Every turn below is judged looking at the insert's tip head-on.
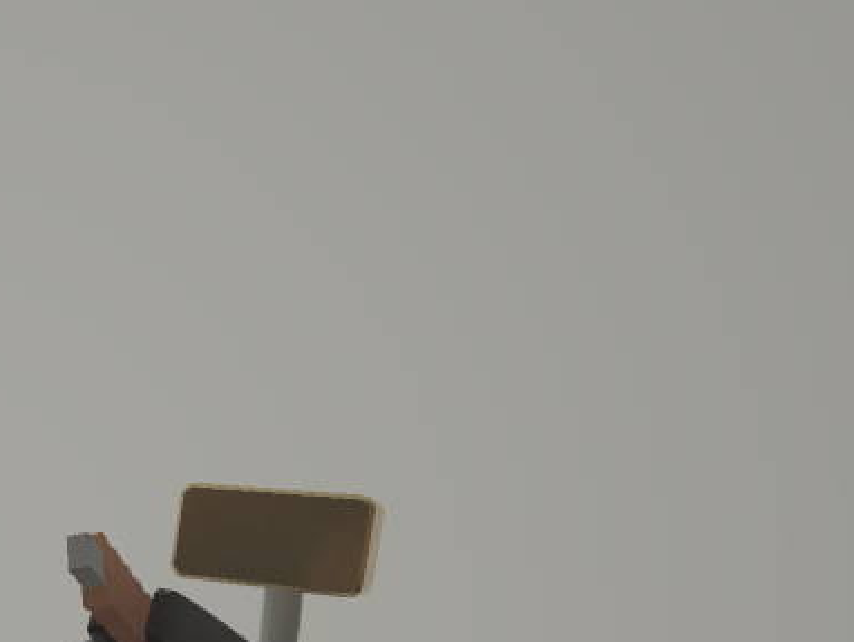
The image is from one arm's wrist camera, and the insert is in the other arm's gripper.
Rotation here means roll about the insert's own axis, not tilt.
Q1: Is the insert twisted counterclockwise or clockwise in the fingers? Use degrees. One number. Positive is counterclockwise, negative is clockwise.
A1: 19
